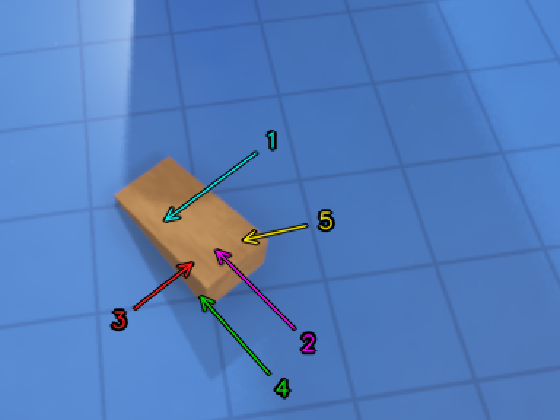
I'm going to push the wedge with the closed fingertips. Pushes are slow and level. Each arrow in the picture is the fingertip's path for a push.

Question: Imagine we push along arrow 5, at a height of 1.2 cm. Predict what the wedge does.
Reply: It slides, and turns clockwise by about 10° (seen from above).

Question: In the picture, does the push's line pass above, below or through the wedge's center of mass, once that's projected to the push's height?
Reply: Below it

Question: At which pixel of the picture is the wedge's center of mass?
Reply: (198, 235)
